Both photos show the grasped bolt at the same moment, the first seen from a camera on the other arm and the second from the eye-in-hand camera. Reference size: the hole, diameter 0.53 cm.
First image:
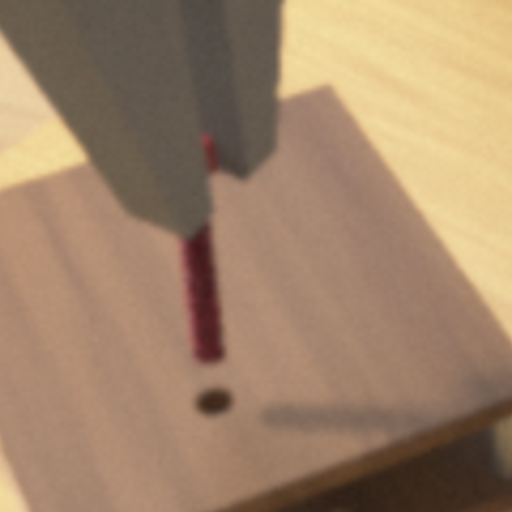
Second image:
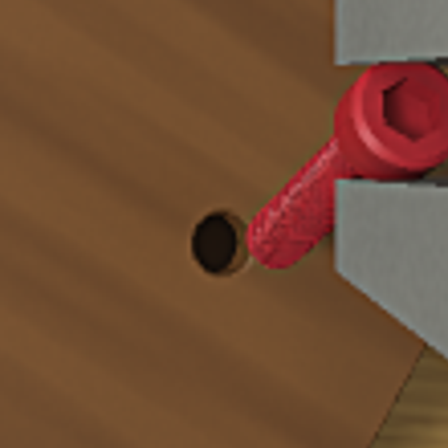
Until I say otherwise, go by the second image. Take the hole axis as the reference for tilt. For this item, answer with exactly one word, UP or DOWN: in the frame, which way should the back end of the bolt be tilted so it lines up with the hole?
DOWN

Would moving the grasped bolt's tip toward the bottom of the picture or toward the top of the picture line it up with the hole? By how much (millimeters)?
0.5 mm down

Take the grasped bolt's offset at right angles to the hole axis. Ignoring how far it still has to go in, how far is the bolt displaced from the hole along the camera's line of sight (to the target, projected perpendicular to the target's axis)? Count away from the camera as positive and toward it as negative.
+1.0 mm

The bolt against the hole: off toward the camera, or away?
away

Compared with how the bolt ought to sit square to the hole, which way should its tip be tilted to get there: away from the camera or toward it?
Toward it

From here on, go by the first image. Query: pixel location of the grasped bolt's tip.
[209, 358]

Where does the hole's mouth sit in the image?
[214, 401]

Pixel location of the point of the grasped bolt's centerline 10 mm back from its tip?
[201, 293]

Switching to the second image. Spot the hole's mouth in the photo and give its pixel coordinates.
[224, 243]

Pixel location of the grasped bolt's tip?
[274, 240]

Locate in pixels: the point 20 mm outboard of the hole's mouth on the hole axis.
[322, 249]

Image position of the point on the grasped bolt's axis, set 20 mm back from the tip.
[353, 164]

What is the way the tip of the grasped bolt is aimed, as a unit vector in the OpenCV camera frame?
[-0.18, 0.32, 0.93]

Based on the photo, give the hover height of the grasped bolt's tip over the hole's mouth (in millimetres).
8.5

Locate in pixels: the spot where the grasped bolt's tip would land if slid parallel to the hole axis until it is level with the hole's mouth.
[235, 238]

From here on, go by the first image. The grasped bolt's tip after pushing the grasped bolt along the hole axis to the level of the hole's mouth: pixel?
[222, 401]

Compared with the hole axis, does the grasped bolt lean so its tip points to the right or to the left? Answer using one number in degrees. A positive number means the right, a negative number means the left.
-8.8

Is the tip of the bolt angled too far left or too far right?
Too far left

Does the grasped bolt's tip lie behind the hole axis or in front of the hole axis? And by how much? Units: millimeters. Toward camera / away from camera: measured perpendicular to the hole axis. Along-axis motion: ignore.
0.5 mm in front

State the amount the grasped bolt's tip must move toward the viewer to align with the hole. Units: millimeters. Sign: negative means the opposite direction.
-0.5
